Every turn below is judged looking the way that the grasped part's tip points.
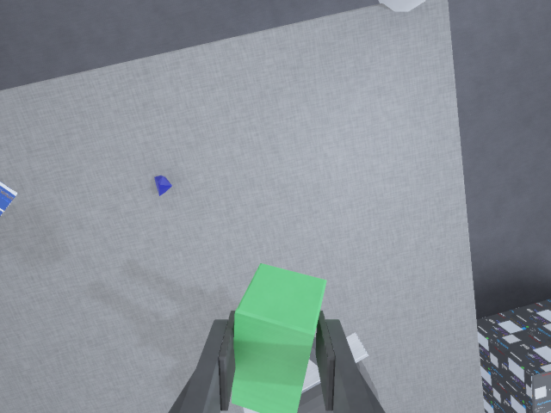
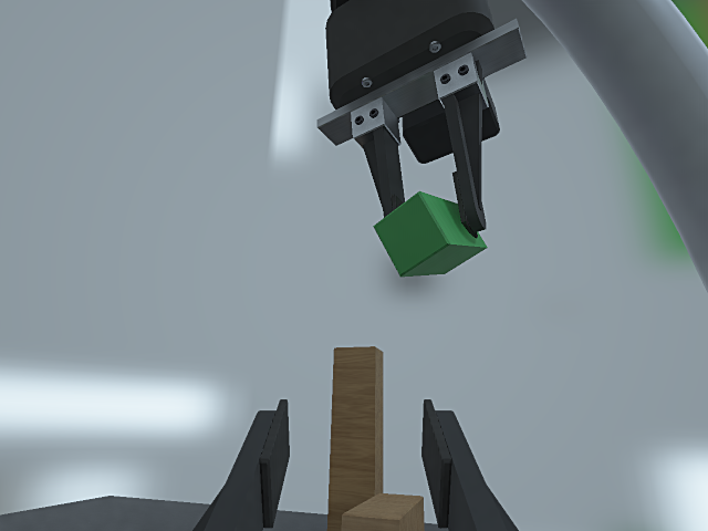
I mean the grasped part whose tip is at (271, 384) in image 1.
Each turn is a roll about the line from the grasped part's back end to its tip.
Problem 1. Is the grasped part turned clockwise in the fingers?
yes
